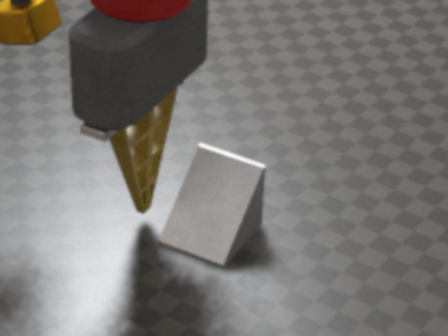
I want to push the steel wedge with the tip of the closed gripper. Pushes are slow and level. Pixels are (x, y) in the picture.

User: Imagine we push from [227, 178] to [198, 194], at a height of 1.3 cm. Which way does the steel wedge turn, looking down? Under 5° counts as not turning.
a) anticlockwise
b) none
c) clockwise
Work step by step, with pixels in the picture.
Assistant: In the picture, it goes mostly left.
The center of mass is at [217, 207]. Projected to the push's height, it's at [217, 212].
The push's line passes above the center of mass.
Pushing left, above the center of mass, turns it counterclockwise.
Answer: a
